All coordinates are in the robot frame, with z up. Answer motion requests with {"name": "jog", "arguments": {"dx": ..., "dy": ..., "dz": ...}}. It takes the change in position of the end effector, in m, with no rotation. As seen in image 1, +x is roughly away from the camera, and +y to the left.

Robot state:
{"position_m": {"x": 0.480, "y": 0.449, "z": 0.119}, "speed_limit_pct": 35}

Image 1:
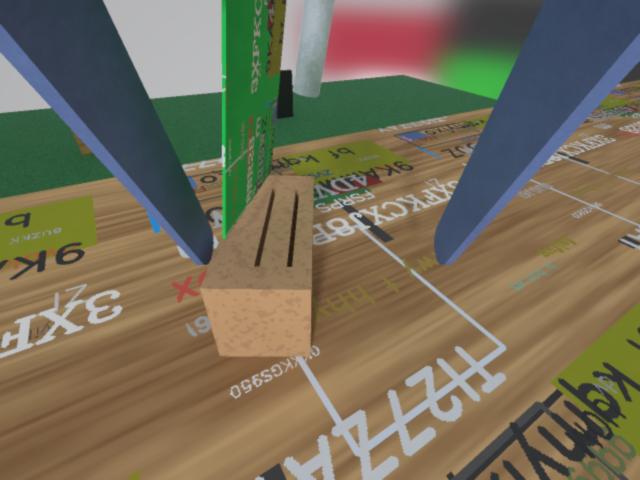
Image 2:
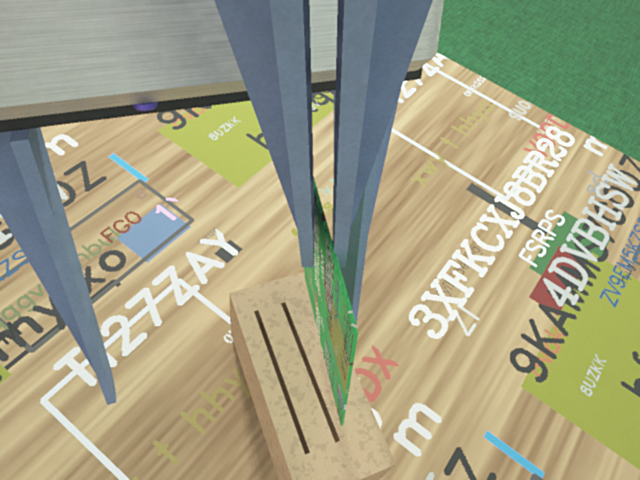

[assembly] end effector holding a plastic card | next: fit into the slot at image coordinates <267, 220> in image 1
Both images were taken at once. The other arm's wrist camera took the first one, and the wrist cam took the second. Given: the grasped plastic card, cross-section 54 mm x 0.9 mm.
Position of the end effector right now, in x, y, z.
{"x": 0.480, "y": 0.449, "z": 0.119}
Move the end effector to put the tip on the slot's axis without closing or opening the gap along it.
{"name": "jog", "arguments": {"dx": 0.002, "dy": -0.005, "dz": 0.000}}
